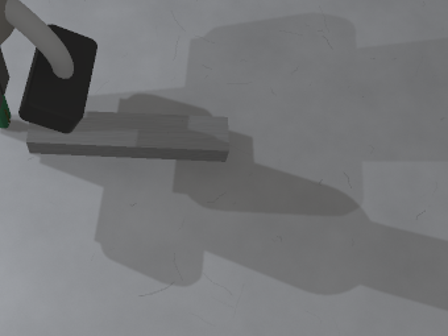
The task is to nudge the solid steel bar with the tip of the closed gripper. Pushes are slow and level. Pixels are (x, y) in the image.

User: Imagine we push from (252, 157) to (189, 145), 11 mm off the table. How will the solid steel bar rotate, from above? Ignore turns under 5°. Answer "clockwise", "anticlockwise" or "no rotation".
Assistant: no rotation
